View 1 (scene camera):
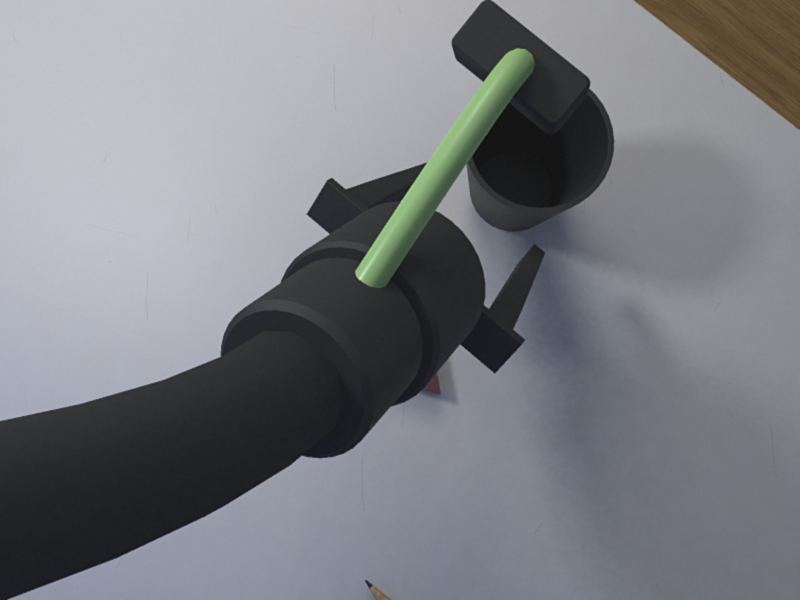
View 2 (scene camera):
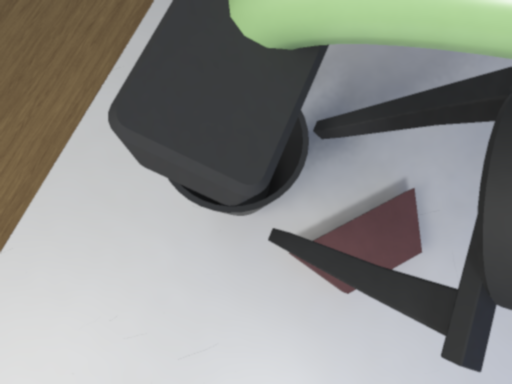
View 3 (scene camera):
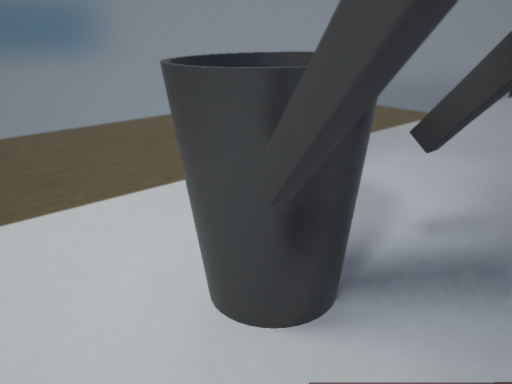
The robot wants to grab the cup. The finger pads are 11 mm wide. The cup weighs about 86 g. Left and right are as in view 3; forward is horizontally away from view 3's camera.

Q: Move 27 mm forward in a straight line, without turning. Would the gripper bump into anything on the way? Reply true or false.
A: true
